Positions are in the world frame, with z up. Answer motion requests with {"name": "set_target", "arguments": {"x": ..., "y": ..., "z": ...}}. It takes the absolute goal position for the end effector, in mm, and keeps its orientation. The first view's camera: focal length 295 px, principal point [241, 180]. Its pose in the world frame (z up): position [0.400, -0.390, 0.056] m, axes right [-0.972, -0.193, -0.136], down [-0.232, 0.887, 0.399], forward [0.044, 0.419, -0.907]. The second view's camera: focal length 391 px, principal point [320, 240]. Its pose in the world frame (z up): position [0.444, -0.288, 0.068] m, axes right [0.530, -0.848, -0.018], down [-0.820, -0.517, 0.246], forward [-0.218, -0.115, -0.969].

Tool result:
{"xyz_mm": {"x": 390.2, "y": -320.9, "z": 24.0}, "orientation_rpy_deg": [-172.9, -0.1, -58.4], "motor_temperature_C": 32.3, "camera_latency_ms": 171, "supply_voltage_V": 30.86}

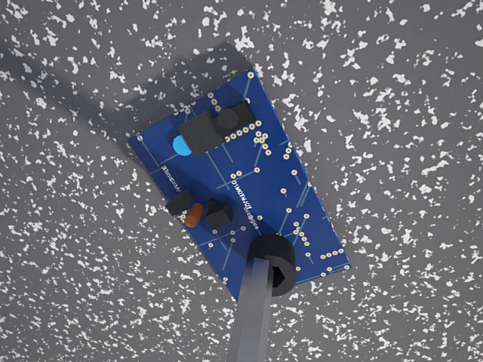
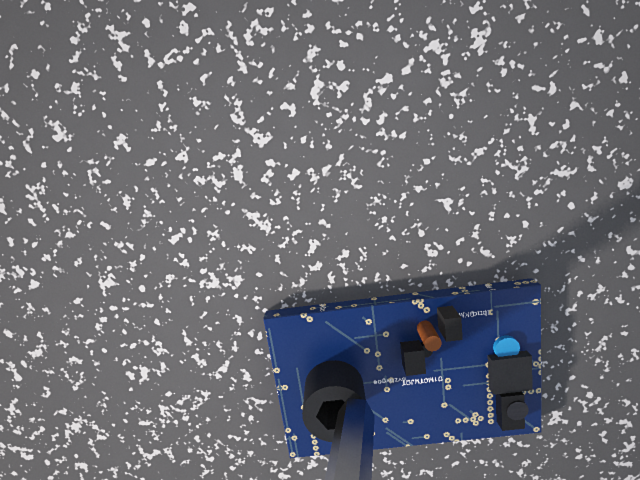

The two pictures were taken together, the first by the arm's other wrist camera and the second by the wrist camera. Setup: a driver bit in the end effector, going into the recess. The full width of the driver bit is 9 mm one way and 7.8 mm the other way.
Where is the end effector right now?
{"x": 390.2, "y": -320.9, "z": 24.0}
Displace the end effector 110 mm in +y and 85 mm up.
{"name": "set_target", "arguments": {"x": 390.2, "y": -210.9, "z": 109.0}}
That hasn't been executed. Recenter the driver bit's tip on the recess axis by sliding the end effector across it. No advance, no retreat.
{"name": "set_target", "arguments": {"x": 386.1, "y": -317.1, "z": 24.0}}
